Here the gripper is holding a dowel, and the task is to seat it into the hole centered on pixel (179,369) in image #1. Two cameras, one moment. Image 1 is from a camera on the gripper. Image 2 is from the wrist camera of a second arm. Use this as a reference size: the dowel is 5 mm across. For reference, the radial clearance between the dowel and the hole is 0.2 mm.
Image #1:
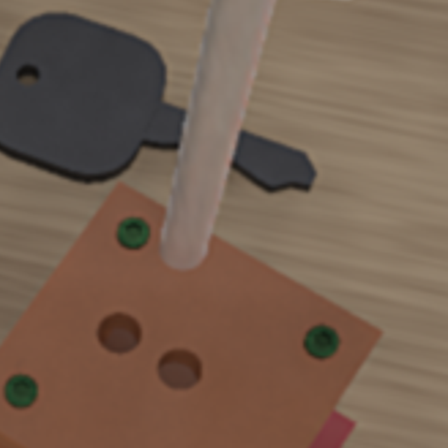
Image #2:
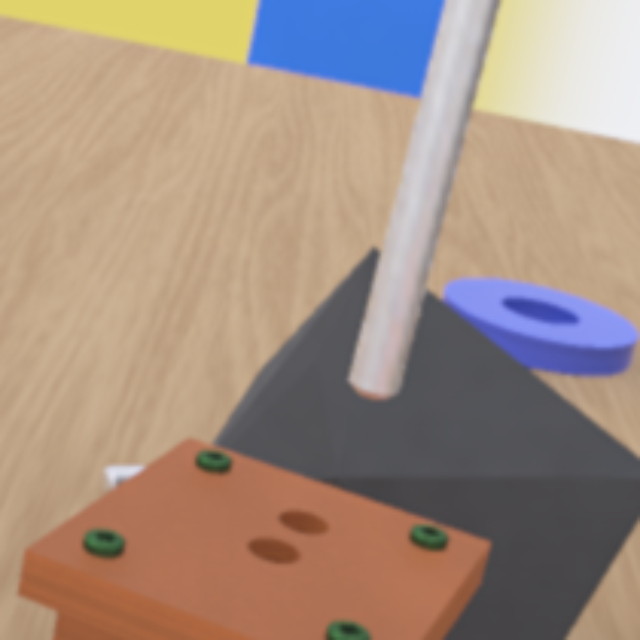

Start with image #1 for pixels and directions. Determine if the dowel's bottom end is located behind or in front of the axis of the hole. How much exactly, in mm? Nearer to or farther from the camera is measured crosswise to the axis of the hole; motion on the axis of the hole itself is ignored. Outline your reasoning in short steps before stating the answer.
Image #1: tip at [181, 253], hole at [179, 369]
Image #2: tip at [371, 393], hole at [274, 550]
Let g be the gap along the axis, d the offset away from image #1's camera, and s the offset to the right in image #1
s ≈ -3.8 mm
In image #1 it looks 12.1 mm out along the axis: 0.38 g + 0.92 d + 0.03 s = 12.1
In image #2 it looks 17.0 mm out along the axis: 0.91 g - 0.42 s = 17.0
Solving: g = 16.9 mm, d = 6.3 mm
Answer: 6.3 mm behind
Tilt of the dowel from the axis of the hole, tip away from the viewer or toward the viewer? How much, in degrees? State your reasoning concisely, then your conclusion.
If it were straight, the dowel would be seen about 27° from end-on
It's seen about 29° from end-on
Its tail end leans 29 - 27 = 2° away from the viewer, so its tip points toward the viewer
Answer: 2° toward
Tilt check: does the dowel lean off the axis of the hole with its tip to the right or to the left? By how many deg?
1° right
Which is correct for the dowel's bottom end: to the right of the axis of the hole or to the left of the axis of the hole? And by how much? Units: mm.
3.8 mm left
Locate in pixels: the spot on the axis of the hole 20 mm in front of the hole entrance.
[204, 300]
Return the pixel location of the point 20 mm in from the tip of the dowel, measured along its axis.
[206, 152]
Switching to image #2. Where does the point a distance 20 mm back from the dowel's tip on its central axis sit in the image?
[421, 200]
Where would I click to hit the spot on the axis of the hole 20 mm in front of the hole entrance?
[314, 363]
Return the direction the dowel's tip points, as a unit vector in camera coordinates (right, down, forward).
[-0.22, 0.95, 0.21]
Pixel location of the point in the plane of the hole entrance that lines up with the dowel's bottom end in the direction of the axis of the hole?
[337, 548]
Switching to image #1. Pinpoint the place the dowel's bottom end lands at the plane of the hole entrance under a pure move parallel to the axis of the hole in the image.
[163, 315]
